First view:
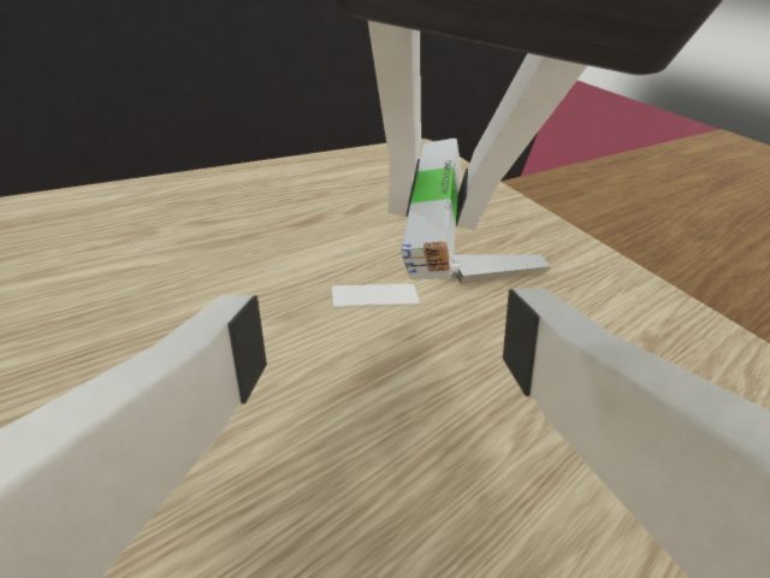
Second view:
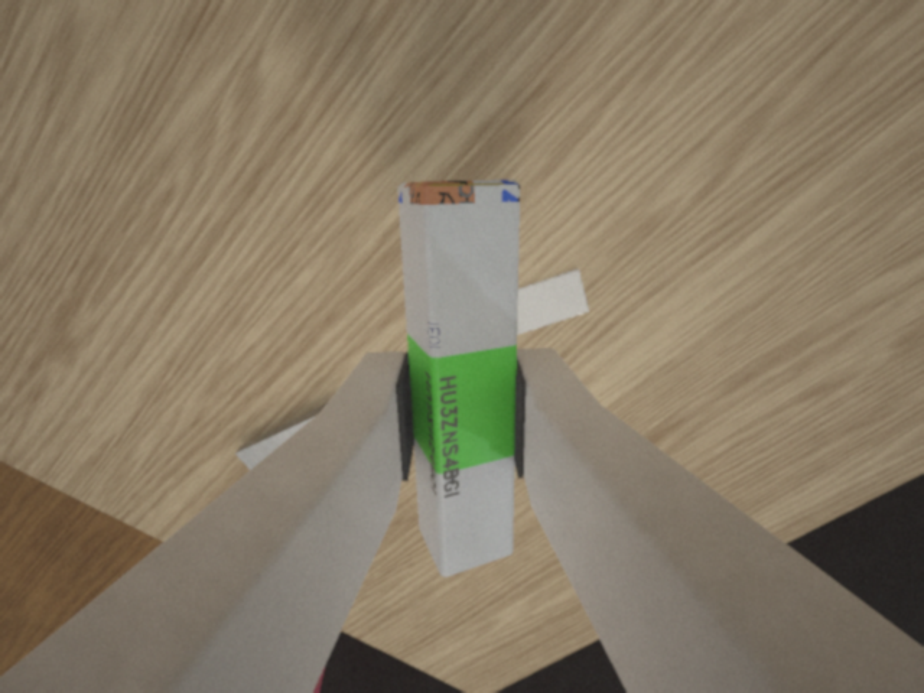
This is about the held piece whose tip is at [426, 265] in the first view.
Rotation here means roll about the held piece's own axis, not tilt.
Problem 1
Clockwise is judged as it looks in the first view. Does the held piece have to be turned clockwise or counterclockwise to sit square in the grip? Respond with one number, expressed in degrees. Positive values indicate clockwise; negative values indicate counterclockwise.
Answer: 21.5
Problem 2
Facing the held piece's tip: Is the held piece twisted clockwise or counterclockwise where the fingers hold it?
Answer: Counterclockwise
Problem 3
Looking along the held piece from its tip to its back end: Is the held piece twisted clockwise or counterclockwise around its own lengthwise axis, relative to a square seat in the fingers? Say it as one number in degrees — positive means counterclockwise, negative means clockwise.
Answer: 21.5
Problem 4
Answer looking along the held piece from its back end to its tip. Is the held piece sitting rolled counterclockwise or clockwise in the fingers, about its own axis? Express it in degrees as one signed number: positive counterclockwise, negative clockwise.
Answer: -21.5
